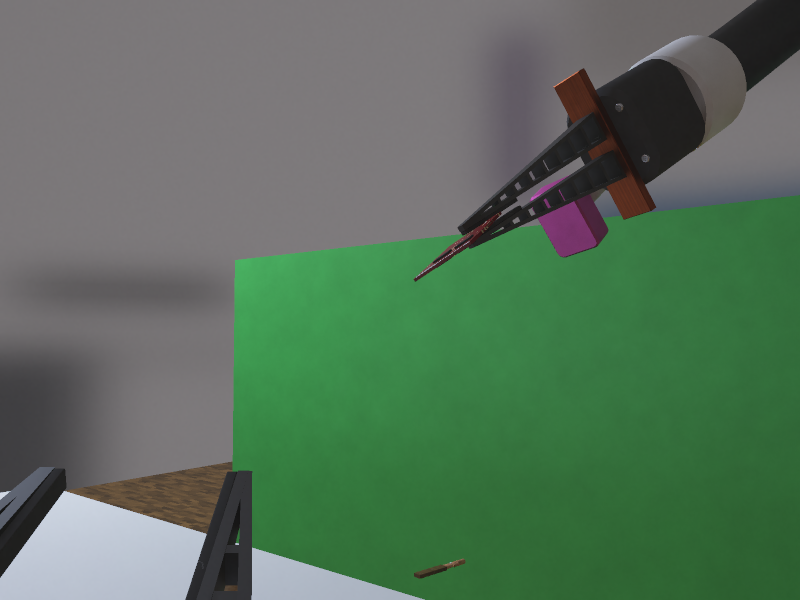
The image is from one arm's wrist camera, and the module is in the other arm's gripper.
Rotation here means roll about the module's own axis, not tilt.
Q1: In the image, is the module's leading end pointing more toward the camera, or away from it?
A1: Toward
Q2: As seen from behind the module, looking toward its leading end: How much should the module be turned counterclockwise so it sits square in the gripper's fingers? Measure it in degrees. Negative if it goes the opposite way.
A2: 6
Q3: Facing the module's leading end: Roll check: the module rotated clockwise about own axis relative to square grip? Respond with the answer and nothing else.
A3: No
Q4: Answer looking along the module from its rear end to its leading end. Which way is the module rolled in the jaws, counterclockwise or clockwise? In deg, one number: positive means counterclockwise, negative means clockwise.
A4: -6
